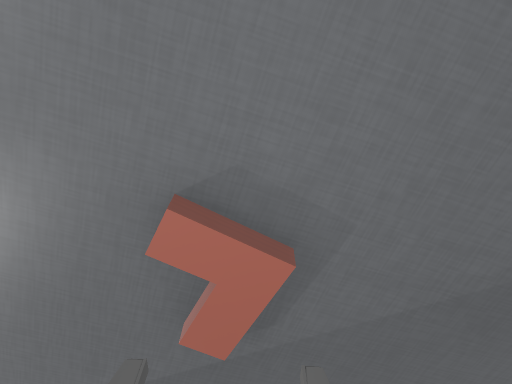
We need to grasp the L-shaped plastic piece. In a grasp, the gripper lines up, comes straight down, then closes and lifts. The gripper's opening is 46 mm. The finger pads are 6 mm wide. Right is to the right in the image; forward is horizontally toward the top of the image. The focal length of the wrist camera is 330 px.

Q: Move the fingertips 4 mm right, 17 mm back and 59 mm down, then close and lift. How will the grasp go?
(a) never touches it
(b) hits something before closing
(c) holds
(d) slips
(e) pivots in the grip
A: c

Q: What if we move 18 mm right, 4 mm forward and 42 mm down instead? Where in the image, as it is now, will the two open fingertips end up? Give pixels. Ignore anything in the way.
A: (220, 263) and (333, 268)

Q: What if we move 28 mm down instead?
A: (170, 295) and (292, 300)
